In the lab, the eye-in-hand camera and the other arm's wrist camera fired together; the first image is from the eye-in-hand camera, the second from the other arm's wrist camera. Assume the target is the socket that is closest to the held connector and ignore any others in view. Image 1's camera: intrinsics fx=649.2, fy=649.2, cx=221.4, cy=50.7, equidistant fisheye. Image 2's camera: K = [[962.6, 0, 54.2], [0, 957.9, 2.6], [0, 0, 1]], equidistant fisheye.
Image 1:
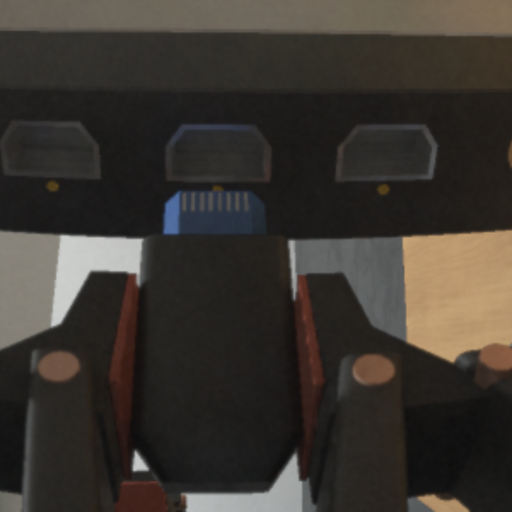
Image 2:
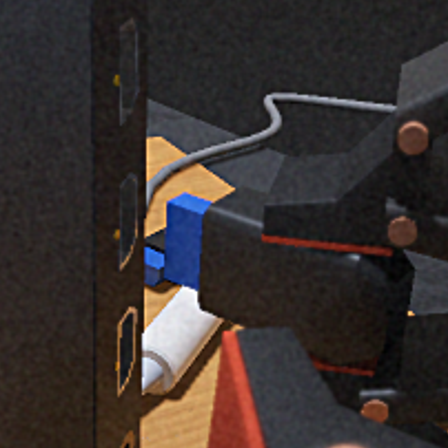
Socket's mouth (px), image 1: (218, 153)
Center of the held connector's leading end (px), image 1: (215, 206)
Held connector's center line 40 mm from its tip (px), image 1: (216, 447)
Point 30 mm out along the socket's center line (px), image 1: (217, 255)
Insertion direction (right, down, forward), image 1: [0.00, -0.32, 0.95]
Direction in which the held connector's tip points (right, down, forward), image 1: [-0.01, -0.66, 0.75]
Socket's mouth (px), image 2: (128, 217)
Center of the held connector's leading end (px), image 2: (178, 231)
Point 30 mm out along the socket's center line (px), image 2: (281, 237)
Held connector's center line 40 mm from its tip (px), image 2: (368, 300)
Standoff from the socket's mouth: 11 mm
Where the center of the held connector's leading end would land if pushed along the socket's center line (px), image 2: (122, 224)
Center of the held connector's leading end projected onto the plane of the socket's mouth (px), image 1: (215, 172)

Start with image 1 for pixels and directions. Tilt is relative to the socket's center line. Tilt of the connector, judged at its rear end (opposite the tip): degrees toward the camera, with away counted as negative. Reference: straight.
-22°

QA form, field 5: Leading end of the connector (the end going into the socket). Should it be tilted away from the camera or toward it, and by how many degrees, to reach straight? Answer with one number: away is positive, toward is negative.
22°

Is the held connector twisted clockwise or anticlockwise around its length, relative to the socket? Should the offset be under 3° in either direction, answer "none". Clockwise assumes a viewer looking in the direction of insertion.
none

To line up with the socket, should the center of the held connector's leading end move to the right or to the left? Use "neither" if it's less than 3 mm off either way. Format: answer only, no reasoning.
neither

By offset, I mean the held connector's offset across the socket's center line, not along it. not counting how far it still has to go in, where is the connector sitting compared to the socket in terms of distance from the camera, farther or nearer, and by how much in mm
farther, 4 mm

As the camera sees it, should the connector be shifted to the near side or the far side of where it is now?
the near side

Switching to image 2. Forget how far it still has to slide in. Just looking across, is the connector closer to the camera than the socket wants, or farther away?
closer

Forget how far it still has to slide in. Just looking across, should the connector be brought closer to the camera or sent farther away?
farther away
